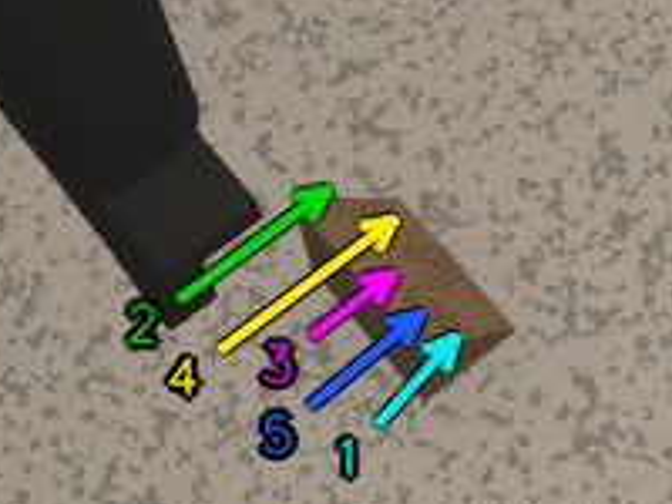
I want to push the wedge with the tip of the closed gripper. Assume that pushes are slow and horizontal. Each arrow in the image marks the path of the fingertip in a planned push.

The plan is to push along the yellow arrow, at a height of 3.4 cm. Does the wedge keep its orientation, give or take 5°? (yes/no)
no
